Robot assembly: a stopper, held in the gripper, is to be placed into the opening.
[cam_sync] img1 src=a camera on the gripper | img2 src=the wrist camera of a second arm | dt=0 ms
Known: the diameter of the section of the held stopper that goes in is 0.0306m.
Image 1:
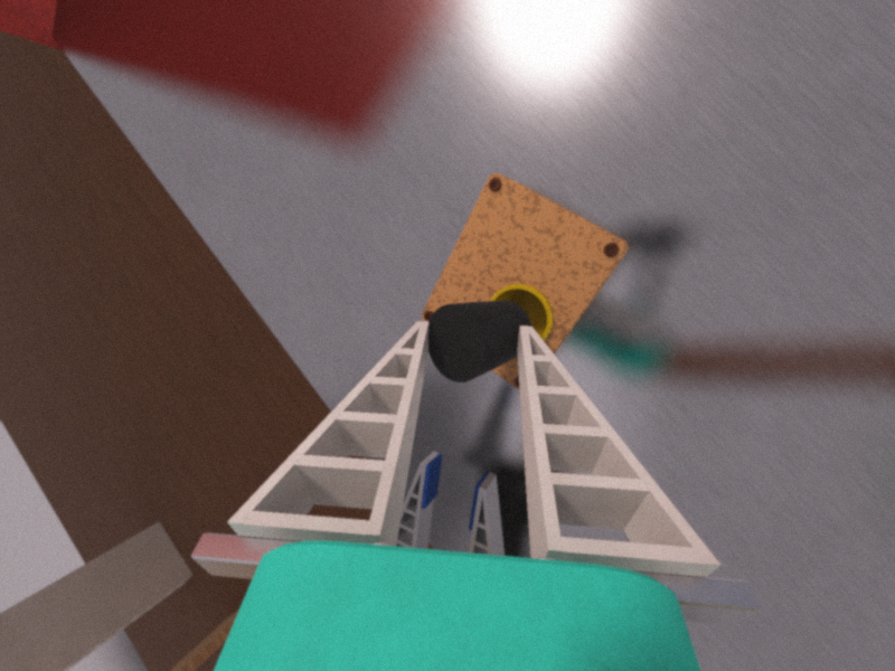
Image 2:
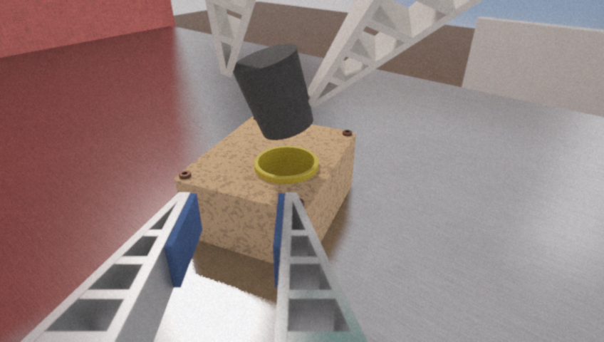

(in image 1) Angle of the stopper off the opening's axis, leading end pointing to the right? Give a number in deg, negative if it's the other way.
+16

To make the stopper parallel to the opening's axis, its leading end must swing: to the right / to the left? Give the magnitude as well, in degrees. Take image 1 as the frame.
left, 16 deg

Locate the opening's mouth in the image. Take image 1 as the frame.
(517, 318)

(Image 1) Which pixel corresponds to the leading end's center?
(506, 329)

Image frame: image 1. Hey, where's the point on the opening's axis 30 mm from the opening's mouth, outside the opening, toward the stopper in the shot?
(498, 330)

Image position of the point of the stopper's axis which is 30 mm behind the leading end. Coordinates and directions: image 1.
(465, 340)

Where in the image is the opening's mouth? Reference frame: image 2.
(286, 160)

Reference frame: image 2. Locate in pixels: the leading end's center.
(287, 125)

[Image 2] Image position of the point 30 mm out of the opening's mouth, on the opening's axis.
(284, 110)

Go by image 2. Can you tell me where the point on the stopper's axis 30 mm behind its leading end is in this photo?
(268, 71)

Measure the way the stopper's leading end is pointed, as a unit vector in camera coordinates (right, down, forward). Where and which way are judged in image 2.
[0.29, 0.80, 0.53]

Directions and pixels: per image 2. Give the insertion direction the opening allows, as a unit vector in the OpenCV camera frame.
[0.00, 0.85, 0.53]

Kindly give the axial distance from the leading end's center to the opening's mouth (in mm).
22 mm

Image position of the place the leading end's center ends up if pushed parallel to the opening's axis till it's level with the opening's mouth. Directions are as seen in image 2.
(288, 161)

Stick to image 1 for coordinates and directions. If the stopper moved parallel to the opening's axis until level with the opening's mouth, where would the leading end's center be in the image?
(519, 321)
